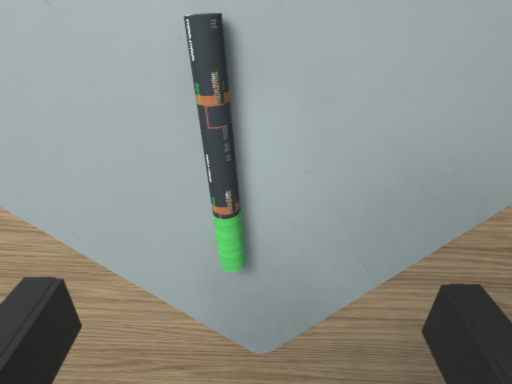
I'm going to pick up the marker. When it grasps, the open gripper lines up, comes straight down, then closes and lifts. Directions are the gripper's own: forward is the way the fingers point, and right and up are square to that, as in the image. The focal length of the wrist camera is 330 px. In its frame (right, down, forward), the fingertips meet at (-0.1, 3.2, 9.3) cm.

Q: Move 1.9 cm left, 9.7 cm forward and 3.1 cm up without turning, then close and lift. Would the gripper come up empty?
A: No
